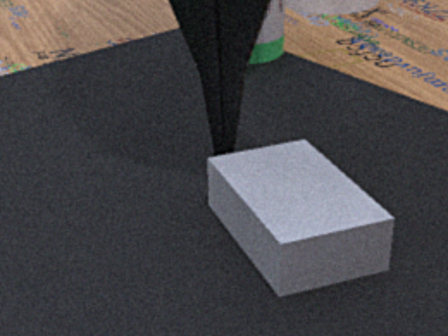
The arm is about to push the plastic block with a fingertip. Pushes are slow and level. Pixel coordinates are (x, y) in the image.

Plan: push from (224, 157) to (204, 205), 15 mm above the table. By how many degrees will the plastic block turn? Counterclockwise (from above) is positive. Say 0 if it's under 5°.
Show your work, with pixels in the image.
In the image, it goes mostly down.
The center of mass is at (293, 211).
The push's line passes left of the center of mass.
Pushing down, left of the center of mass, turns it counterclockwise.
Answer: 30
